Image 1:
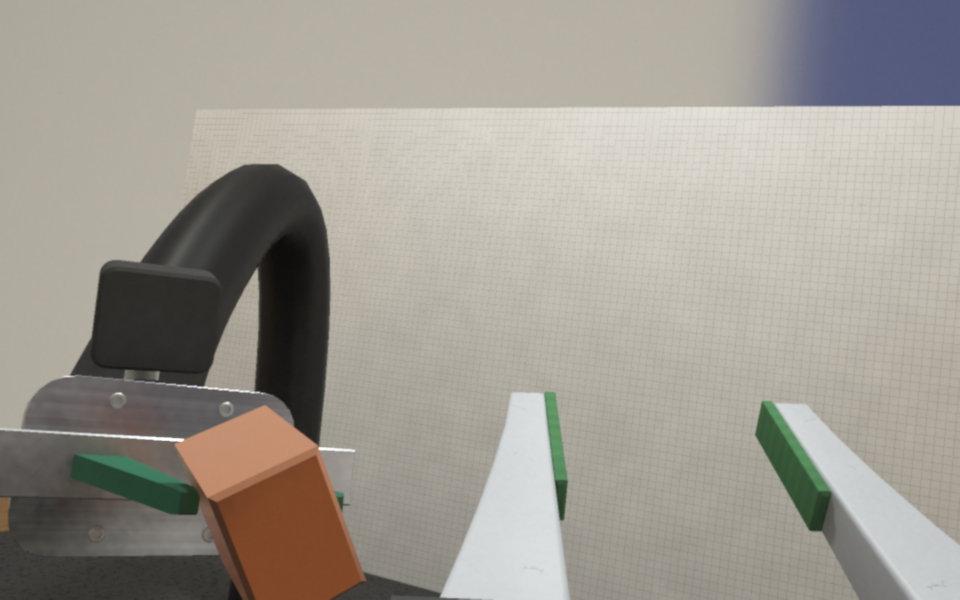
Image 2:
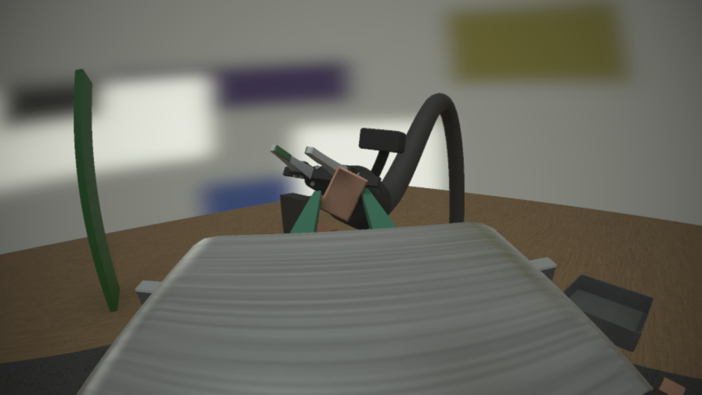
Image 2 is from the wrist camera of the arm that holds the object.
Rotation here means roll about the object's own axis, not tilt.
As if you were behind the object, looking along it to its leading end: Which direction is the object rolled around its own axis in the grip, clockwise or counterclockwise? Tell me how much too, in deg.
29° clockwise
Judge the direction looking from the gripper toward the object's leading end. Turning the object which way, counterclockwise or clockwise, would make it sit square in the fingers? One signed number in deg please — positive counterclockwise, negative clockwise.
29
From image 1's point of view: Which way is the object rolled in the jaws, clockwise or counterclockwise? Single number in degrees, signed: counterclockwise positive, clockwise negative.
29
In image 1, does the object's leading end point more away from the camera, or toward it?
Toward
